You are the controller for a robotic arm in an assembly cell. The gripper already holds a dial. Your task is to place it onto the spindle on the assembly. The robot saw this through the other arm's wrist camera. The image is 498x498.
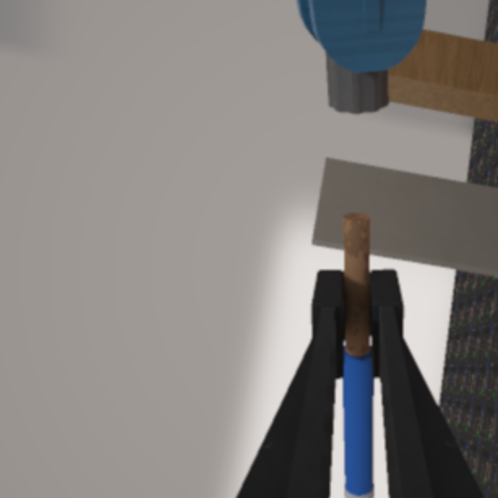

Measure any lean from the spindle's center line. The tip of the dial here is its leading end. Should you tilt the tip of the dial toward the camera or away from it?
toward
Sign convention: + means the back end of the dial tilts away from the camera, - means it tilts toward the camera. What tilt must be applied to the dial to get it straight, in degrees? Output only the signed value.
+8
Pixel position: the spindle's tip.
(356, 216)
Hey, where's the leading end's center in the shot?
(358, 104)
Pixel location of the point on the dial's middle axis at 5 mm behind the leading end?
(358, 83)
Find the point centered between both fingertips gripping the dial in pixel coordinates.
(359, 58)
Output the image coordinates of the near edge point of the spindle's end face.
(356, 221)
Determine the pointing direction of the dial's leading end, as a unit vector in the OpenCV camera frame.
[0.03, 0.84, 0.55]
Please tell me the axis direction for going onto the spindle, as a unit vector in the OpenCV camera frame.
[0.01, 0.91, 0.42]
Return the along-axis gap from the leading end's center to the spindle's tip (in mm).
29 mm
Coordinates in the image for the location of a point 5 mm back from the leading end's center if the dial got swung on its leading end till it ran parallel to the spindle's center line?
(358, 82)
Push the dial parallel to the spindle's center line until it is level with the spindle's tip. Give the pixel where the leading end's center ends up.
(359, 221)
